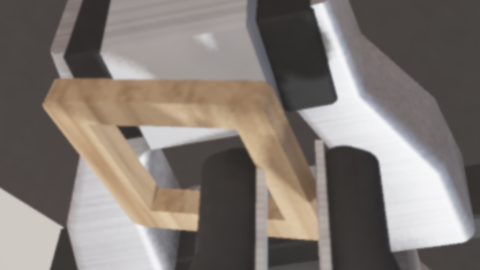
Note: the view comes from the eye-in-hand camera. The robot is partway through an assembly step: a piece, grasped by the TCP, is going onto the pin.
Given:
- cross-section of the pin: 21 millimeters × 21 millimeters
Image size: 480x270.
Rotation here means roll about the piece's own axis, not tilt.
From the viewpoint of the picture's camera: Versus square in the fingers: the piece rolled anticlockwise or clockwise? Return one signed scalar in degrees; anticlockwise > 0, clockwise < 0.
16
